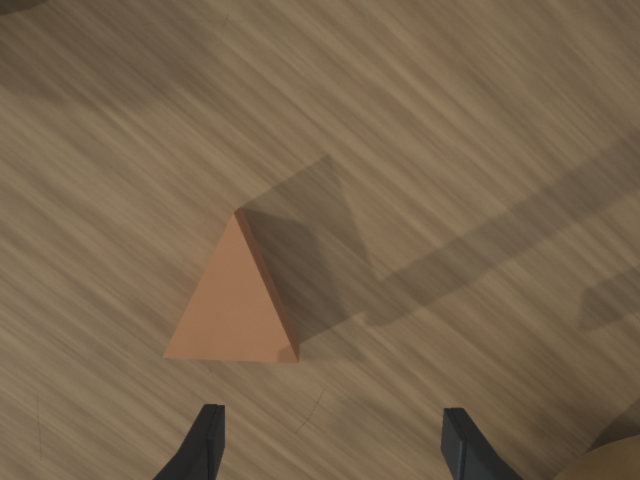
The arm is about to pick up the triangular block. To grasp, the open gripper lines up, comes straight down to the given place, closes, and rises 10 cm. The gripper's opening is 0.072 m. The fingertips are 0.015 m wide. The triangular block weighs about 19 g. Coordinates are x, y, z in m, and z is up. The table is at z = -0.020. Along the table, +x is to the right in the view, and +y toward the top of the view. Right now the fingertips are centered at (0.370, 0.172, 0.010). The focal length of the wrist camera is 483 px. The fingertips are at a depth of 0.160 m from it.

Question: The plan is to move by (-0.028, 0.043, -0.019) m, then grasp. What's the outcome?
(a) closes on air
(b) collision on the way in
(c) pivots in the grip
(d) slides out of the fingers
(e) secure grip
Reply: e
